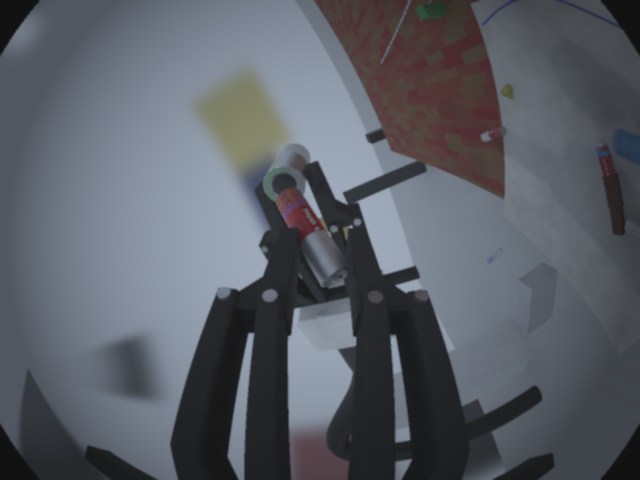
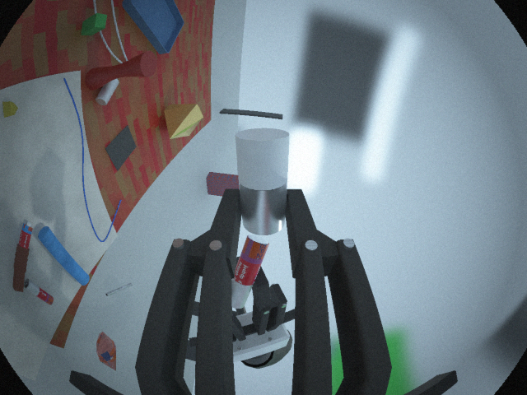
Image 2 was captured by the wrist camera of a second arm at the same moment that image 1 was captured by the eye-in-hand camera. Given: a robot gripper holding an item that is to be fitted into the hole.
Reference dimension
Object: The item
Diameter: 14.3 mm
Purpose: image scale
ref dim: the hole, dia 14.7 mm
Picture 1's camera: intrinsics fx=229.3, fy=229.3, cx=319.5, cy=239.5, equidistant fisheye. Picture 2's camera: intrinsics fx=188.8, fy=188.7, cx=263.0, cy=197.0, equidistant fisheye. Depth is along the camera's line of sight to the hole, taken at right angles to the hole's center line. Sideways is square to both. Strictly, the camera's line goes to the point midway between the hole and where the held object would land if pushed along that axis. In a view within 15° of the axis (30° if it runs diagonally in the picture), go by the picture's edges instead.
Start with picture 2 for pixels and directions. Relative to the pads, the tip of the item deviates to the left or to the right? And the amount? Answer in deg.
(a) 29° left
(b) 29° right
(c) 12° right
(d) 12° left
b

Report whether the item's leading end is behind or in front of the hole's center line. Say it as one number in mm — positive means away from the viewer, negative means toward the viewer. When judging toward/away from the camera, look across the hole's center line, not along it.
-3

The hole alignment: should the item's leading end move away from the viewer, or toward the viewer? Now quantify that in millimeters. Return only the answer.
3 mm away

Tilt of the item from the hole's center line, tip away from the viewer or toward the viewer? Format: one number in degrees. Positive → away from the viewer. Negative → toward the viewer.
28

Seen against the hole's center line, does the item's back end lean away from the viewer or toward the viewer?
Toward

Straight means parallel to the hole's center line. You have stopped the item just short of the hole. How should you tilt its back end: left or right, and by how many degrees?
Right, 21°

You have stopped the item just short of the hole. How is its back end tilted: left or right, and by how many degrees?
Left, 21°
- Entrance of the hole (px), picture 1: (284, 186)
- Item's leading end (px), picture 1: (288, 197)
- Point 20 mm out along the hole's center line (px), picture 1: (277, 203)
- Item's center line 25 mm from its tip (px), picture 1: (309, 233)
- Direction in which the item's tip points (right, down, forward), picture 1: [-0.47, -0.75, 0.47]
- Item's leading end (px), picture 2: (258, 239)
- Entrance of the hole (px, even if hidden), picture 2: (263, 221)
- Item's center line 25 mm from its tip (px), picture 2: (245, 273)
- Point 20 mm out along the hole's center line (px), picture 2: (264, 245)
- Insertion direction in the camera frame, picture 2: [-0.01, -0.84, -0.54]
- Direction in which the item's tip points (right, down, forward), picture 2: [0.34, -0.94, -0.06]
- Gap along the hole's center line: 12 mm
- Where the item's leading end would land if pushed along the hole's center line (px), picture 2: (257, 224)
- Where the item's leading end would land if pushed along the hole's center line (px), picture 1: (291, 188)
